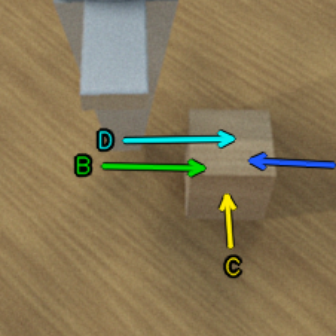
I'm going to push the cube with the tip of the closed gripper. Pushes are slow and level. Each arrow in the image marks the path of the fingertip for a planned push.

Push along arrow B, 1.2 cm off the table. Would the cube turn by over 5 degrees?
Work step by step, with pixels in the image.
The push goes from (104, 166) to (202, 168).
In the image, it goes mostly right.
The center of mass is at (226, 165).
The push's line passes through the center of mass.
Pushing right, through the center of mass, slides it with almost no turn.
Answer: No
